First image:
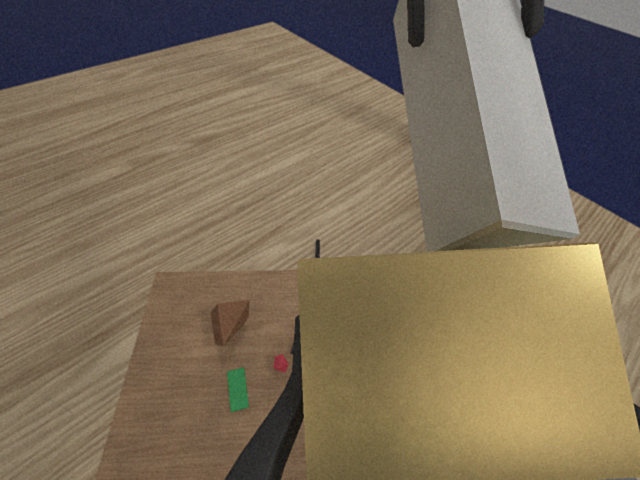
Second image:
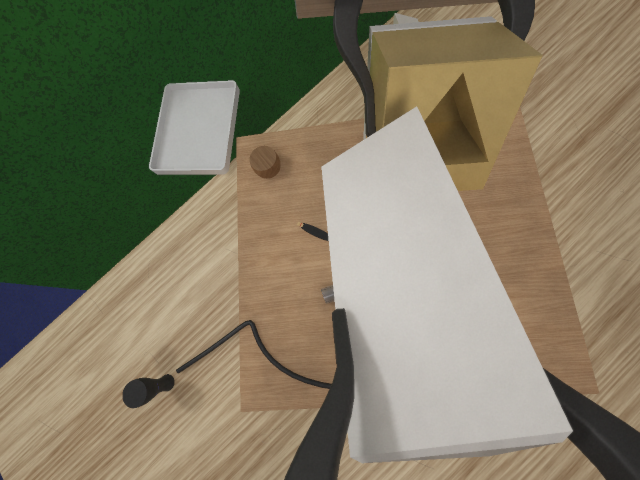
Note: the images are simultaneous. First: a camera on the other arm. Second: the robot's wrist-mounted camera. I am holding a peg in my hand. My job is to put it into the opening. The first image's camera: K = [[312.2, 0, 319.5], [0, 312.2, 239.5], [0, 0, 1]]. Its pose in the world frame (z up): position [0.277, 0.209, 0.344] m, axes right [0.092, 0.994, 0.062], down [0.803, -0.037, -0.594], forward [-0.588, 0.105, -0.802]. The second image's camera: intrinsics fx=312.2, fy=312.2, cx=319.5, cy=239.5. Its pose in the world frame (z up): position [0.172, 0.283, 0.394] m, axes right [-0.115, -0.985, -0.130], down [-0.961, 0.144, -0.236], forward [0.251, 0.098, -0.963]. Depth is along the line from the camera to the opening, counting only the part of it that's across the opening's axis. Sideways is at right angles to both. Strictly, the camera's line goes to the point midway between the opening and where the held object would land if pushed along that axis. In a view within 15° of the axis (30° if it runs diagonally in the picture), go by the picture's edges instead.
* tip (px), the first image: [498, 243]
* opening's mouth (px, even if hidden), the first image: [404, 266]
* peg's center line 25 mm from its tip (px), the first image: [481, 158]
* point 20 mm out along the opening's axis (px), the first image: [396, 193]
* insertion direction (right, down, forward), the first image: [0.06, 0.98, -0.18]
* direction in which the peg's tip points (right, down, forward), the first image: [0.07, 0.97, -0.22]
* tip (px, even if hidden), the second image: [379, 157]
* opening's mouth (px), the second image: [444, 139]
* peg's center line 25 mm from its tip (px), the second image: [392, 201]
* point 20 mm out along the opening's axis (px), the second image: [461, 170]
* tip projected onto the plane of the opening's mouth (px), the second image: [377, 149]
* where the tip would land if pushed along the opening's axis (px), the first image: [501, 262]
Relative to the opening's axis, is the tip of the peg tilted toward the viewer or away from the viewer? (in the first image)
toward
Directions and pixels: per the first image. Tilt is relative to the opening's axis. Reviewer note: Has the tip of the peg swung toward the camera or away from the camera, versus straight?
The tip has swung 2° toward the camera.
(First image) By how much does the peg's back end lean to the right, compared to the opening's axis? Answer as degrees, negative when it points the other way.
-1
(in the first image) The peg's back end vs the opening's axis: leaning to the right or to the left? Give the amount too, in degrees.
1° left
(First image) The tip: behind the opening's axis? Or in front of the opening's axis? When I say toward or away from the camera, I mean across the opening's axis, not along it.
behind
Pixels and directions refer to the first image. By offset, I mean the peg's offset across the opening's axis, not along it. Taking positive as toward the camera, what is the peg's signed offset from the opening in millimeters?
-12 mm
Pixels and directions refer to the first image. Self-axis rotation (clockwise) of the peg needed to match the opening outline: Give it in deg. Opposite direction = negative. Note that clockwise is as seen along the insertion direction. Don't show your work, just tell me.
-27
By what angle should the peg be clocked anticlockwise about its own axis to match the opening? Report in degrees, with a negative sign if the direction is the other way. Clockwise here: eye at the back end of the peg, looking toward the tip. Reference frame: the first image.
27
